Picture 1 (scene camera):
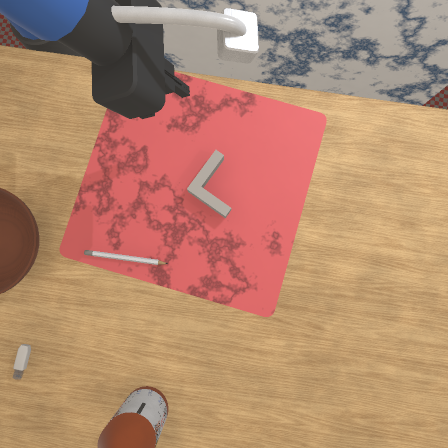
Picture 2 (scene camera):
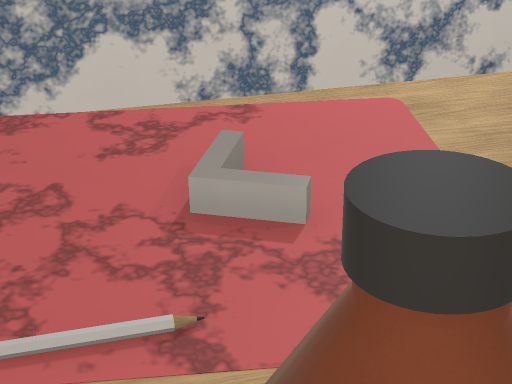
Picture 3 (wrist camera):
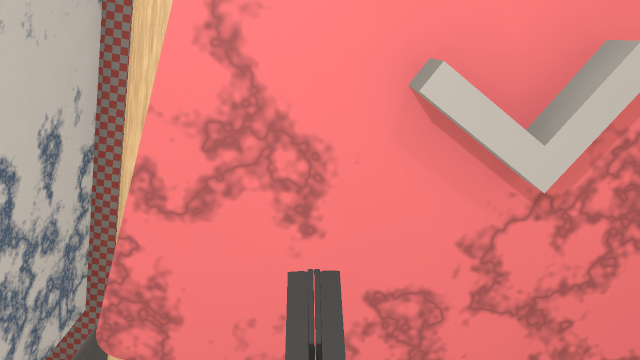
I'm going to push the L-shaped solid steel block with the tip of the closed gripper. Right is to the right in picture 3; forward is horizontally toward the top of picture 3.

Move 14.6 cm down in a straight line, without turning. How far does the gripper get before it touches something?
About 12.9 cm
